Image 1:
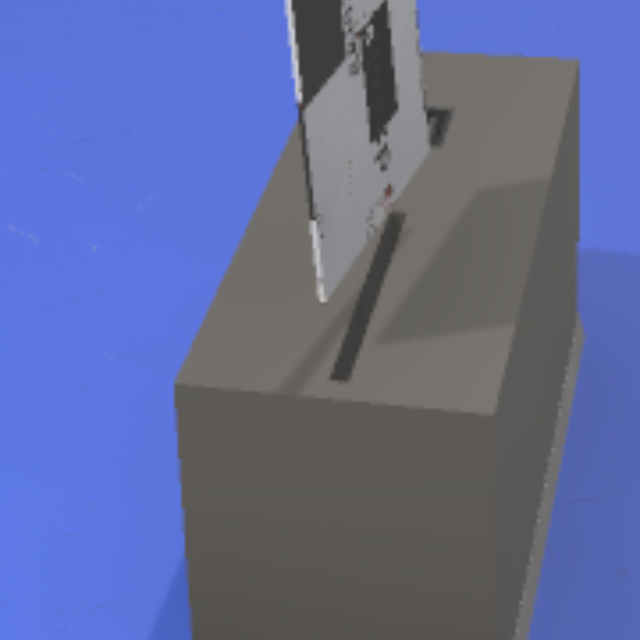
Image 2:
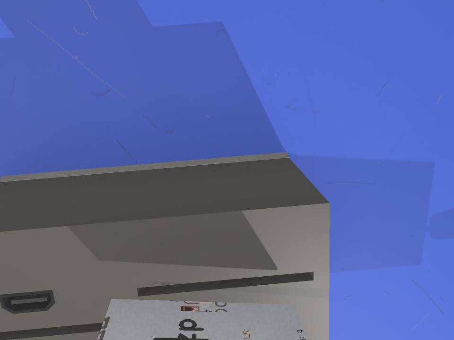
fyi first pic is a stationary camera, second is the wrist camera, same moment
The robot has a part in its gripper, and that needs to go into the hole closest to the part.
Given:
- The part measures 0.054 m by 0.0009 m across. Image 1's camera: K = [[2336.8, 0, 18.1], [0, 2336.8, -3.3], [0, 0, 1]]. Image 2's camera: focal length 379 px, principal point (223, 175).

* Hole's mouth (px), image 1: (370, 291)
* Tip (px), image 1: (378, 223)
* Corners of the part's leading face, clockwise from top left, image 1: (422, 155), (427, 155), (328, 299), (322, 299)
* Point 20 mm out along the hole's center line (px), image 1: (366, 184)
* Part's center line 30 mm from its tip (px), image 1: (361, 60)
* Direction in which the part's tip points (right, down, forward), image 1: [0.15, 0.92, 0.37]
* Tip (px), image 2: (205, 302)
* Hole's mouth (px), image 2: (225, 284)
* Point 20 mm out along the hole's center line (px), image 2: (229, 325)
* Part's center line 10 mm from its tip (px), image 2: (205, 326)
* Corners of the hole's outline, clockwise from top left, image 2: (136, 288), (313, 271), (313, 280), (138, 296)
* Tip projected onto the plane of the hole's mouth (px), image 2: (205, 285)
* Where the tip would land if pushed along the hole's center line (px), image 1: (379, 272)

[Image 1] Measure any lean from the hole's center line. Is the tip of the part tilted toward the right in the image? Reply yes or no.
yes

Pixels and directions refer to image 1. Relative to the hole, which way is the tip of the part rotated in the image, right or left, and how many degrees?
Right, 3 degrees

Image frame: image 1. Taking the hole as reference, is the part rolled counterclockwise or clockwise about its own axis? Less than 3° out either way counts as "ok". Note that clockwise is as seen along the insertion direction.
Clockwise

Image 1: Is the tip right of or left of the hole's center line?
Right

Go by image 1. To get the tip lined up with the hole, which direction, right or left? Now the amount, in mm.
Left, 1.6 mm

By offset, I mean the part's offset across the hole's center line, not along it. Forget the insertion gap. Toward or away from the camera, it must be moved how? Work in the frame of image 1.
Toward the camera
